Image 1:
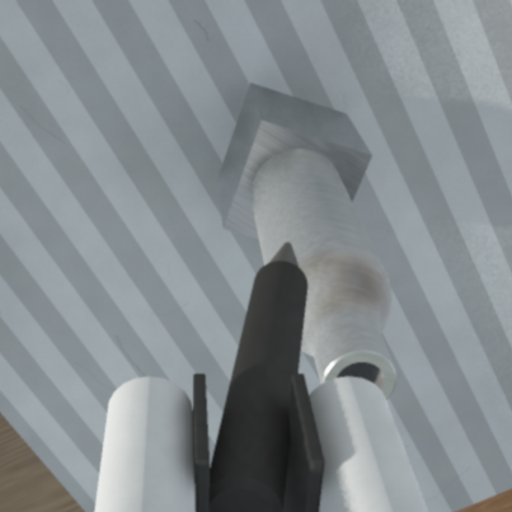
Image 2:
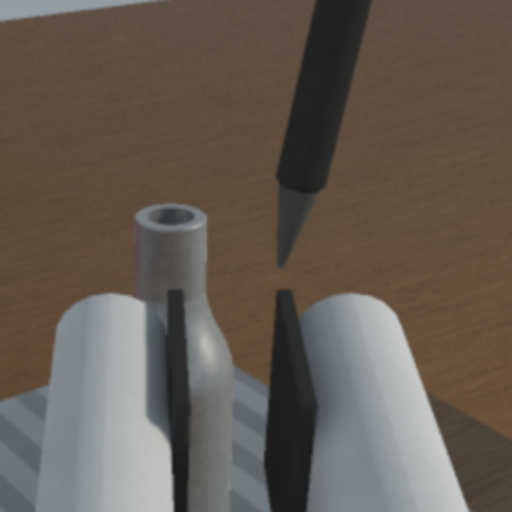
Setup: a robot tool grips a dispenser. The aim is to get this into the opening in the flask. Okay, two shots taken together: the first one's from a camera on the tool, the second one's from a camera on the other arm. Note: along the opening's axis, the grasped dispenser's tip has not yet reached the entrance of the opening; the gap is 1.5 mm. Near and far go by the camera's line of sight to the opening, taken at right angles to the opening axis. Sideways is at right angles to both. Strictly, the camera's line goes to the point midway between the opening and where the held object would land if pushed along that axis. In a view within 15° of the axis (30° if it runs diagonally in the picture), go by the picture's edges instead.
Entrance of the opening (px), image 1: (359, 383)
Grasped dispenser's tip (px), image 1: (287, 245)
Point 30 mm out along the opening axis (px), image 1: (388, 469)
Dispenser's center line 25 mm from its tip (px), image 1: (277, 305)
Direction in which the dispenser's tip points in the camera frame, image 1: [0.17, -0.53, 0.83]
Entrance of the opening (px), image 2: (170, 216)
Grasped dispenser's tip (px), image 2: (280, 266)
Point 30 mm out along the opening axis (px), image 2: (171, 81)
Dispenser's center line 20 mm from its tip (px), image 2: (303, 168)
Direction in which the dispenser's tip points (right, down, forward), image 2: [-0.17, 0.90, 0.40]
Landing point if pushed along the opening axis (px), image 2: (279, 273)
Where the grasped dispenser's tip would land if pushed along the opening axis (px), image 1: (286, 242)
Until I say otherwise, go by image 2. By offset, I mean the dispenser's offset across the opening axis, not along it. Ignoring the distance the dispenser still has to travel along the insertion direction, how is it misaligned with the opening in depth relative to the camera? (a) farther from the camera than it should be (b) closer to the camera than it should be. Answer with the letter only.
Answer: b
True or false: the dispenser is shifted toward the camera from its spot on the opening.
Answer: True
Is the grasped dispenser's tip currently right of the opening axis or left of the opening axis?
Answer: Right
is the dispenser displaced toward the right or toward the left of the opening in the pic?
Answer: toward the right
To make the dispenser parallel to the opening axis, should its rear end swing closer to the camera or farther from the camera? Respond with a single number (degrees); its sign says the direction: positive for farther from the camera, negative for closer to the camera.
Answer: -2
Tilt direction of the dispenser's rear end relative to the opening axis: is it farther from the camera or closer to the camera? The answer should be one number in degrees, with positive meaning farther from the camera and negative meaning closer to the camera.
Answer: +2
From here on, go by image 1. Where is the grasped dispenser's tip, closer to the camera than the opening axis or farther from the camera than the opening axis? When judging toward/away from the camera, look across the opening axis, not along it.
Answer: Closer
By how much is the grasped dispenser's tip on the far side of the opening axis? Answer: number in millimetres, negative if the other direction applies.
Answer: -36.7
